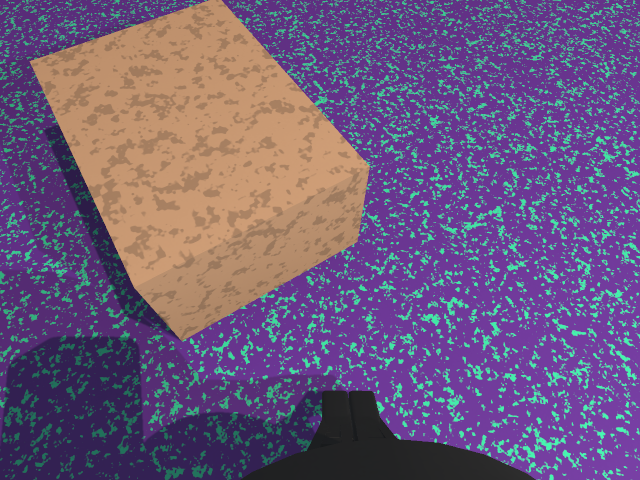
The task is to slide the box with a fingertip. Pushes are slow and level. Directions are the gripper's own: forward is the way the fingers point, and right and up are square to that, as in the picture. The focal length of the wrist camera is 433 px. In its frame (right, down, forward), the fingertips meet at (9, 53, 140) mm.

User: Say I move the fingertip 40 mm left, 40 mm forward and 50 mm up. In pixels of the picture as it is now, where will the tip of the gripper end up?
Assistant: (241, 232)

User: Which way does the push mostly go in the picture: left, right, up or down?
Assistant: up

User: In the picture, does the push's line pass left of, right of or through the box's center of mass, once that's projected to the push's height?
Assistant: Through it

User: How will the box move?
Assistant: It slides along with almost no turn.

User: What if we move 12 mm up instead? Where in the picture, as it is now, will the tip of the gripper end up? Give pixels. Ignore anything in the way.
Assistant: (348, 367)

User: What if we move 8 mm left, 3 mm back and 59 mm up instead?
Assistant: (325, 224)

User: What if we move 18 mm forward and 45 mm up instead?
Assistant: (346, 255)
